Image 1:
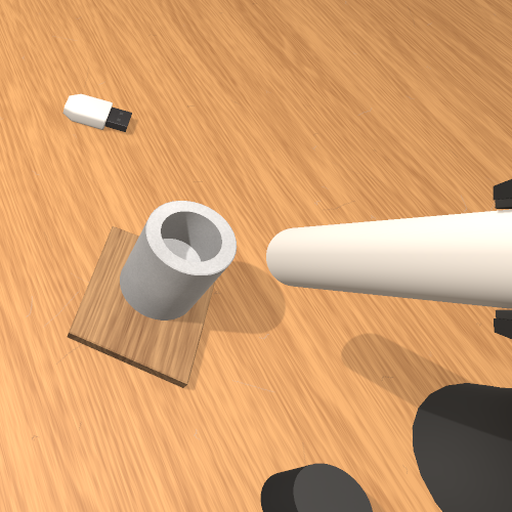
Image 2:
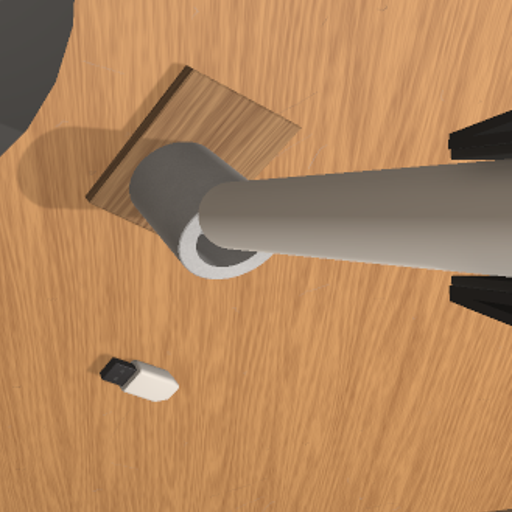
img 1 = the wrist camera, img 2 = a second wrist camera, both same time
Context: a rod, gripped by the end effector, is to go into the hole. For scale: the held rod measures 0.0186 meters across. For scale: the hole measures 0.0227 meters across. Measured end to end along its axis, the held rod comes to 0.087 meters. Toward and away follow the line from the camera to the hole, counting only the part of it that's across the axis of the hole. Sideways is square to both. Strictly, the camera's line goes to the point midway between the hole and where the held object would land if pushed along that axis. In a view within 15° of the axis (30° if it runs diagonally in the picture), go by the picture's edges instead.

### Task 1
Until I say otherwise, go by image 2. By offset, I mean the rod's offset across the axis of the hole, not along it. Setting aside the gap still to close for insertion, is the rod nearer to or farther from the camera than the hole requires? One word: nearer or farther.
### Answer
nearer
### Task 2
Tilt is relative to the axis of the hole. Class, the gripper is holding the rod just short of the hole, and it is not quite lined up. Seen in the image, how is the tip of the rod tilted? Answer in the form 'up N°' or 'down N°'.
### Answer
down 23°
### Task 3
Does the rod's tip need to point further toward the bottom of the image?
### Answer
No
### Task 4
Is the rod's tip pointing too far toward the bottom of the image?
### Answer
Yes
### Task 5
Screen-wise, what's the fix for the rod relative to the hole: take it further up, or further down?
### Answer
Take it further down on the screen.
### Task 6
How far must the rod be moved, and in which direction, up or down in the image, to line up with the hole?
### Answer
4.7 mm down
